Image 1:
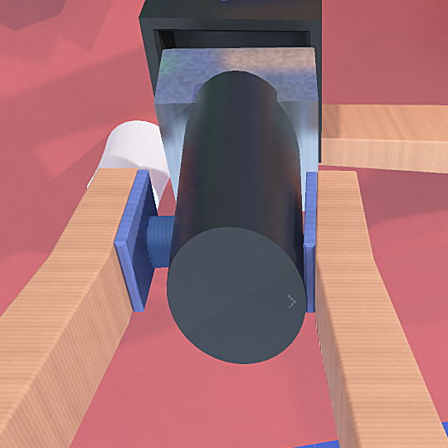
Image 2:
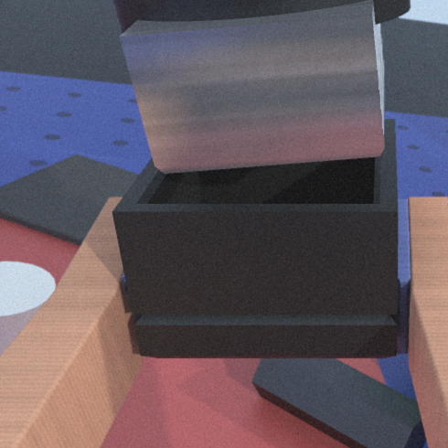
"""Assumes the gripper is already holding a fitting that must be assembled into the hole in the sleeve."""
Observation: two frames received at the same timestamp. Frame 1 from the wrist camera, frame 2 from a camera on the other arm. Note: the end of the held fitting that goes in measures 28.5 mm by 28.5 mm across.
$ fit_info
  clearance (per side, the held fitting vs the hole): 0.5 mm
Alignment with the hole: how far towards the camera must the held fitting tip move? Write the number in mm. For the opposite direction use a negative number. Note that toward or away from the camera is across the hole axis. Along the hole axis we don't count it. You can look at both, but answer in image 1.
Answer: -2
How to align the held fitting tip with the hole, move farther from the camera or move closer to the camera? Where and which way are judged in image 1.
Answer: Farther
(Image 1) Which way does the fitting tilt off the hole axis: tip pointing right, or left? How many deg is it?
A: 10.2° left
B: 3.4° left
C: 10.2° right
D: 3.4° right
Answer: B
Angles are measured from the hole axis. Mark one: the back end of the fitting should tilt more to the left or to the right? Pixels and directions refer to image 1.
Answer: left
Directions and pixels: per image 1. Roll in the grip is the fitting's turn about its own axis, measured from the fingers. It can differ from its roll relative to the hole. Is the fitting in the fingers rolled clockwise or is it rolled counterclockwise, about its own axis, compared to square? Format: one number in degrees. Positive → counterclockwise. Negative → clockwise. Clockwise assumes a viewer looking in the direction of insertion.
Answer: -0.2
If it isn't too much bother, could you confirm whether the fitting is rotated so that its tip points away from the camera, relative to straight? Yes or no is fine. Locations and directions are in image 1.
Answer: No
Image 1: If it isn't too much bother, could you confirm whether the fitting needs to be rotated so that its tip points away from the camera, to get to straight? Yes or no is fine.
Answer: Yes
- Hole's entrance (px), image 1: (238, 97)
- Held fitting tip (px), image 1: (245, 104)
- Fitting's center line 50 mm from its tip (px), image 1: (238, 302)
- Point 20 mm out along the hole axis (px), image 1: (230, 154)
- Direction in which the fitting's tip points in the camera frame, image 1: [-0.08, -0.76, 0.64]
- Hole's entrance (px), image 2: (273, 158)
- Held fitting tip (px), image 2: (283, 124)
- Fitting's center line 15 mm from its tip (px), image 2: (265, 15)
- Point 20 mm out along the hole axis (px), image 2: (262, 17)
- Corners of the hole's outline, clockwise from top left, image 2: (194, 125), (376, 125), (373, 201), (144, 201)
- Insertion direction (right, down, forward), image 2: [0.00, 0.87, 0.49]
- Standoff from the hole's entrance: 6 mm
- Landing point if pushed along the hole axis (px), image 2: (286, 164)
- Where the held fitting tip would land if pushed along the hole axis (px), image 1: (247, 88)
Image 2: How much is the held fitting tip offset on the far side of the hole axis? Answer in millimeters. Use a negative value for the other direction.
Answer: -2
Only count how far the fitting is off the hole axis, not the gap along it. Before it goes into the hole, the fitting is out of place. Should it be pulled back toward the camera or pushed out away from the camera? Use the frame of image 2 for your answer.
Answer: Pushed out
